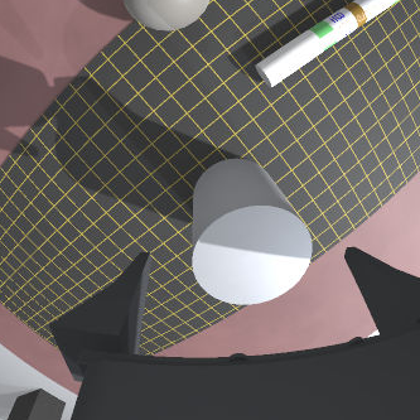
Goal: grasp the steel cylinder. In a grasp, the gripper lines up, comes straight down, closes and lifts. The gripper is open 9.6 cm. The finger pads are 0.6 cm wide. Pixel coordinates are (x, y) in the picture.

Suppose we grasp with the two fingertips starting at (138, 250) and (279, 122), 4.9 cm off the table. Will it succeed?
No.
